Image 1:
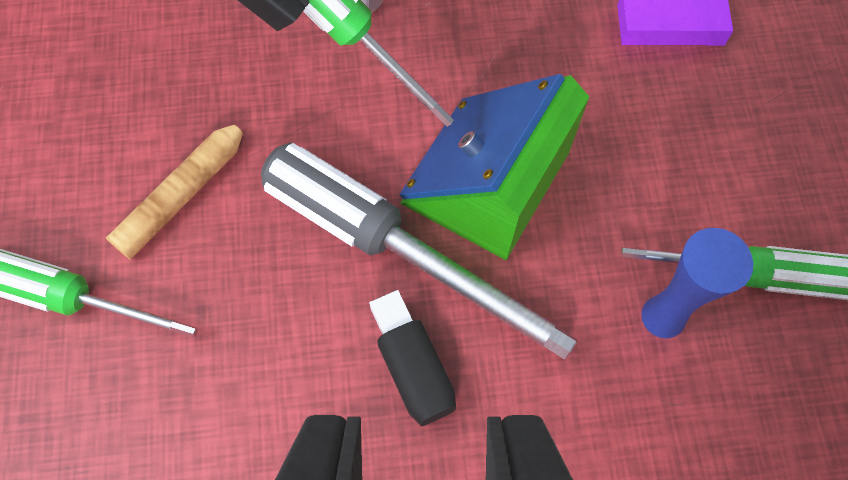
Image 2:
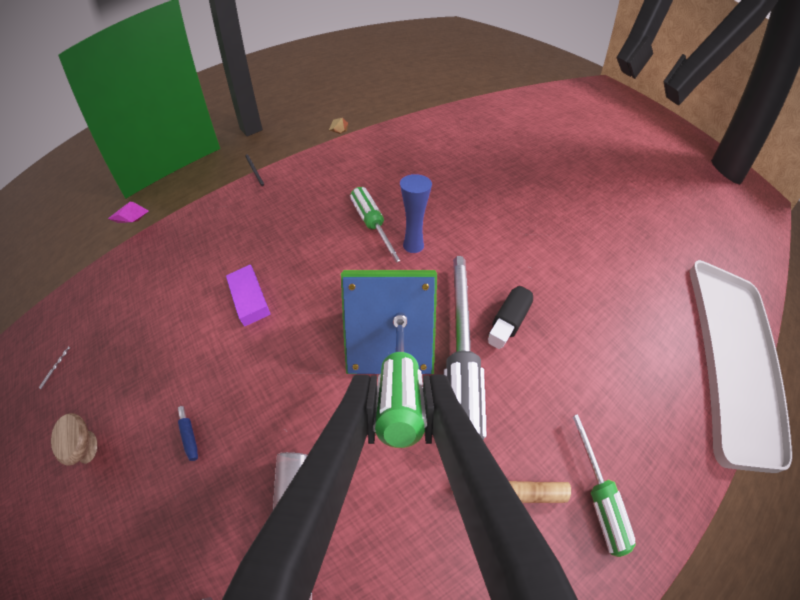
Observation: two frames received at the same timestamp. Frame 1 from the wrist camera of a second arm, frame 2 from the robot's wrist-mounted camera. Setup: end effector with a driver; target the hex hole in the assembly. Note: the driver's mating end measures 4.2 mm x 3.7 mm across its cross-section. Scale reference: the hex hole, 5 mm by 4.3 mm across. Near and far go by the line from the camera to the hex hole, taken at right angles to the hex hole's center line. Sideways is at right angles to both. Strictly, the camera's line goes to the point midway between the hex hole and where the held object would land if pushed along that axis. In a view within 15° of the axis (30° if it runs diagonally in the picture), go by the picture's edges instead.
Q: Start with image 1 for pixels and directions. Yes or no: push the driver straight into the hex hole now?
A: Yes. It's lined up and straight, so push it straight in.
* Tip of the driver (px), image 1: (450, 123)
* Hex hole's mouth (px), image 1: (465, 138)
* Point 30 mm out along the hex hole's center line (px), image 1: (413, 86)
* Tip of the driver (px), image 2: (399, 327)
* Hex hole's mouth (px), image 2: (400, 322)
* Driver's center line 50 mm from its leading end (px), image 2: (399, 367)
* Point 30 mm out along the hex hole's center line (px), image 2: (400, 341)
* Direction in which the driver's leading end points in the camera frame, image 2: [0.00, -0.28, 0.96]
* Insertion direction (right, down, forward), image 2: [0.00, -0.28, 0.96]
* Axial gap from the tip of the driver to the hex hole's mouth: 9 mm
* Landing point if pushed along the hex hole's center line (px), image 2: (399, 322)
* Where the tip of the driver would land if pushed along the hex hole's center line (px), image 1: (465, 138)

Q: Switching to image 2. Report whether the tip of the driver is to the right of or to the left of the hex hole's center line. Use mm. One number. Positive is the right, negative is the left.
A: 0

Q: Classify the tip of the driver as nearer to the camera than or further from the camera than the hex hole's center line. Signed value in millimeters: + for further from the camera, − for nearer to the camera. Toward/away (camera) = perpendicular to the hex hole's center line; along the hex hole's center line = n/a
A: 0
